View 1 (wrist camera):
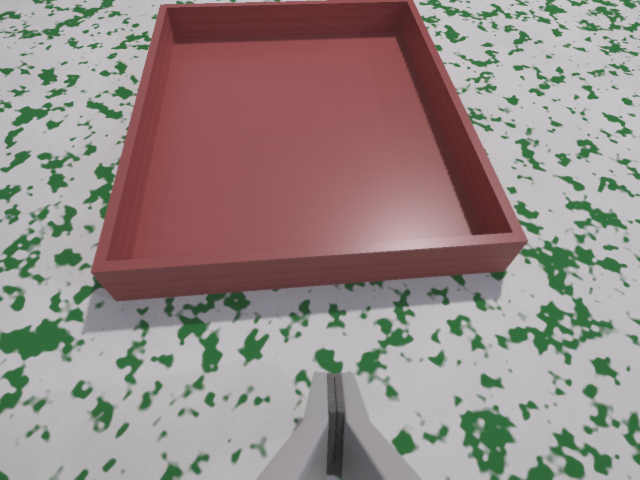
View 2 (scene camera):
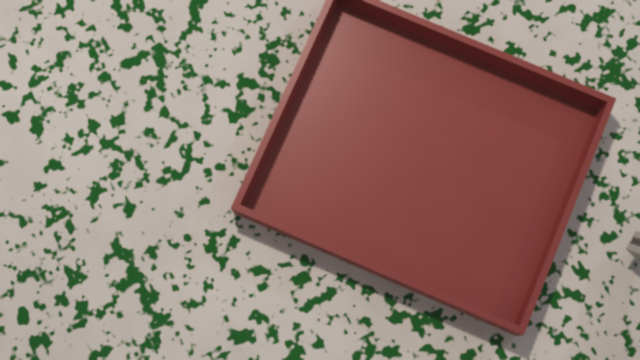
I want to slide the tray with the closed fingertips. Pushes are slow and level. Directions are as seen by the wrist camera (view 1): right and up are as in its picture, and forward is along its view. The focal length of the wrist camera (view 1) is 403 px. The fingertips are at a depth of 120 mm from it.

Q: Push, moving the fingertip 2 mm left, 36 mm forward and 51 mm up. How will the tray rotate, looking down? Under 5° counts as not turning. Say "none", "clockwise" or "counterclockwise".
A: none
